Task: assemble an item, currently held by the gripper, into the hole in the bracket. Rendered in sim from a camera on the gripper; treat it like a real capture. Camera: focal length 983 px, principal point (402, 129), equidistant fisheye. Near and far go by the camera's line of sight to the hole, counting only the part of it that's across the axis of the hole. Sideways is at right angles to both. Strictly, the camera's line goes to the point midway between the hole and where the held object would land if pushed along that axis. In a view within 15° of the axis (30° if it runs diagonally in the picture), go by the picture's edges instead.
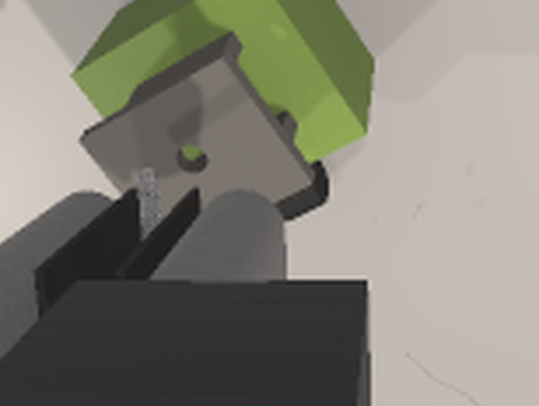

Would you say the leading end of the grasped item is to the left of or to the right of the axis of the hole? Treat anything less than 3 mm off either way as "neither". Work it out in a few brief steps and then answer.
Leading end at (146, 176), hole at (192, 159)
Gap along the axis ≈ 5.1 mm
Pushed straight in, it lands at (154, 157)
Its miss has a component of 35.2 px to the left
Scale that way ≈ 7.15 px/mm
Offset = 35.2 / 7.15 = 4.9 mm
Answer: left
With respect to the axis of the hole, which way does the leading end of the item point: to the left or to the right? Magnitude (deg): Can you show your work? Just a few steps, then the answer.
Leading end at (146, 176)
10 mm back along its center line: (151, 220)
If it were straight, that would be at (127, 217)
The difference has a component of 23.1 px to the right
At about 7.84 px/mm, that's 23.1 / 7.84 = 2.9 mm
Its tail end leans asin(2.9 / 10) = 17° that way, so its leading end points to the left
Answer: 17° left
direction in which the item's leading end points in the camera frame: [-0.28, -0.52, 0.81]
